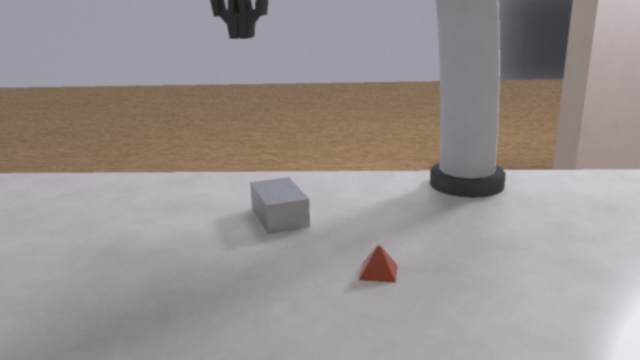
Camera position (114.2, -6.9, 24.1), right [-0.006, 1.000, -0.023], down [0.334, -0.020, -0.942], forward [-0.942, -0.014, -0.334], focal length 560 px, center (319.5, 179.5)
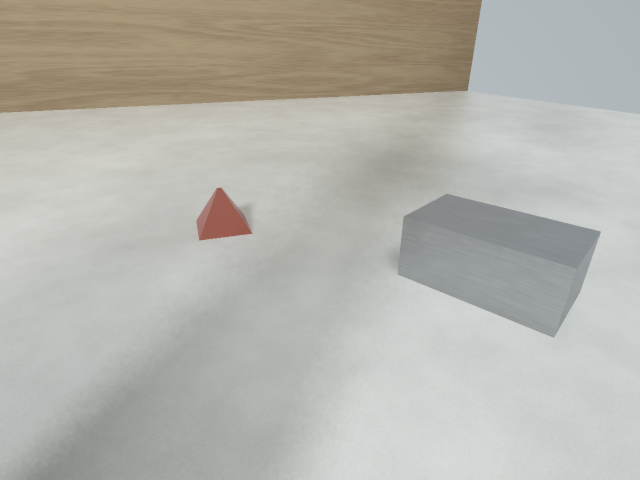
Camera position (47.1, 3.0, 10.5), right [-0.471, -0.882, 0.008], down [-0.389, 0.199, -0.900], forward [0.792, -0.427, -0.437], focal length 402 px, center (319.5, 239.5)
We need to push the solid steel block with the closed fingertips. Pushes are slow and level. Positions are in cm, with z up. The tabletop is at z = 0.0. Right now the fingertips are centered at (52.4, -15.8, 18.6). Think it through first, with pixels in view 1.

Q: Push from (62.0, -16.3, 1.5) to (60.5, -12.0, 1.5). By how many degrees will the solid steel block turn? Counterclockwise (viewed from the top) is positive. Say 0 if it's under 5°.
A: Center of mass: (279, 204)
Path: (236, 220) to (279, 213)
Looking along the push, its line passes 2.3 cm right of the center of mass.
Pushing on the right turns it counterclockwise.
Answer: 42
